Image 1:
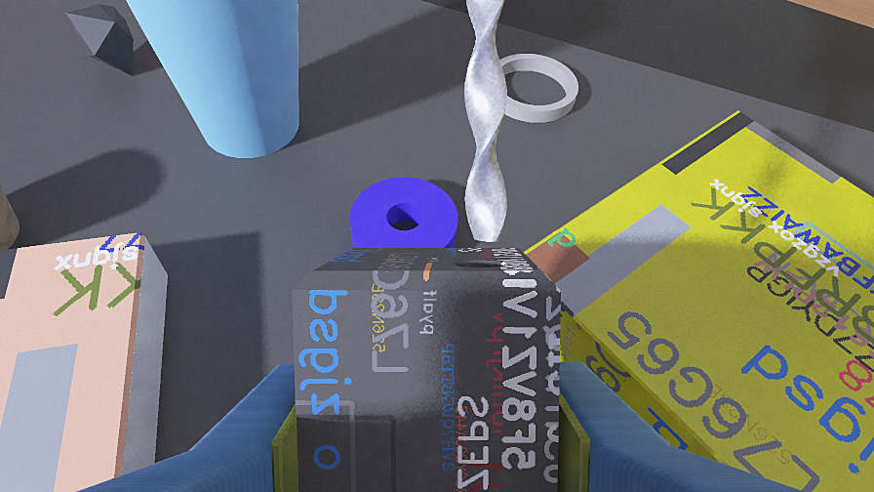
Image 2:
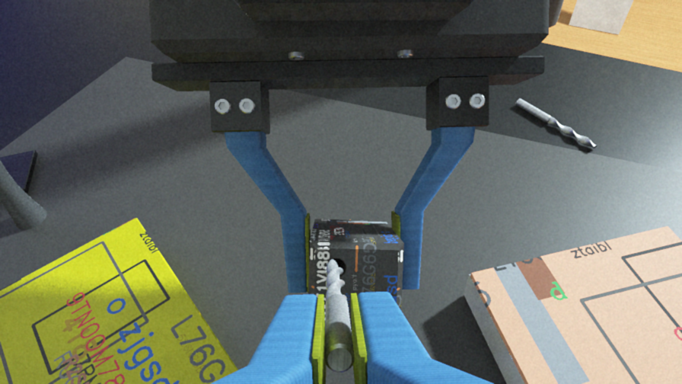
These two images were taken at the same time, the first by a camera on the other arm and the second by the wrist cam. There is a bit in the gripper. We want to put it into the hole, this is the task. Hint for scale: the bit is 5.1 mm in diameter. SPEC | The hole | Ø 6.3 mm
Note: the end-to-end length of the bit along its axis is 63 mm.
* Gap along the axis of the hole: 3.1 mm
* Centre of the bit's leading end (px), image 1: (486, 239)
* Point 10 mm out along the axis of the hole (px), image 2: (336, 277)
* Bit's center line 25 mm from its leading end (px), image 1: (485, 29)
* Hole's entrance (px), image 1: (479, 263)
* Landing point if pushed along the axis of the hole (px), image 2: (334, 264)
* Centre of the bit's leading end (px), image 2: (334, 267)
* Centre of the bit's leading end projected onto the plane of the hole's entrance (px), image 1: (485, 265)
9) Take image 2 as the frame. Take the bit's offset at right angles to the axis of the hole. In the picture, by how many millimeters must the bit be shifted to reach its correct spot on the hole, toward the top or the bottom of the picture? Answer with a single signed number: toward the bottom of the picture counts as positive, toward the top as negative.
+1.2 mm
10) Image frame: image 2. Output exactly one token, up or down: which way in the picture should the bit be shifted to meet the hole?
down
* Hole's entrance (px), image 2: (336, 268)
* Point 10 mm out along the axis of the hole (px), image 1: (480, 183)
